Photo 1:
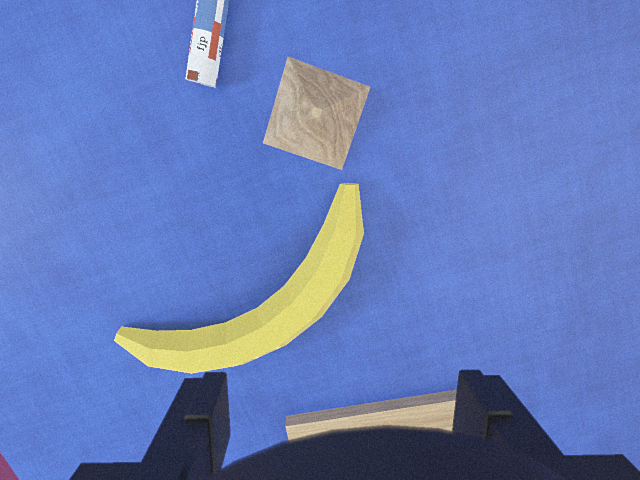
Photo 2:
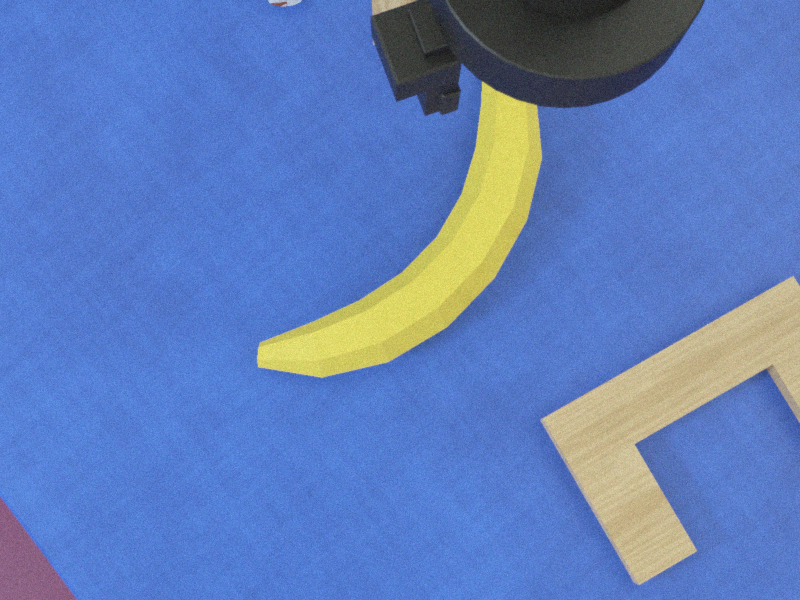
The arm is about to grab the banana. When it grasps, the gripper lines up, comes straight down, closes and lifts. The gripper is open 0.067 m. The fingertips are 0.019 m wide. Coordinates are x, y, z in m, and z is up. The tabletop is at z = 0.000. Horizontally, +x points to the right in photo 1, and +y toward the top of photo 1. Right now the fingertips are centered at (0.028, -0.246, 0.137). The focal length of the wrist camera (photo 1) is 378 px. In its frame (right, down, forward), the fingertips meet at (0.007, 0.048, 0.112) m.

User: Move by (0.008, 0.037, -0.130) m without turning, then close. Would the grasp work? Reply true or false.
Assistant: true

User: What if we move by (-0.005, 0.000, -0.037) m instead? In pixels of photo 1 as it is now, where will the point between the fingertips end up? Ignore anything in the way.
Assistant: (321, 339)

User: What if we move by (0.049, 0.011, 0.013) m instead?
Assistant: (533, 396)
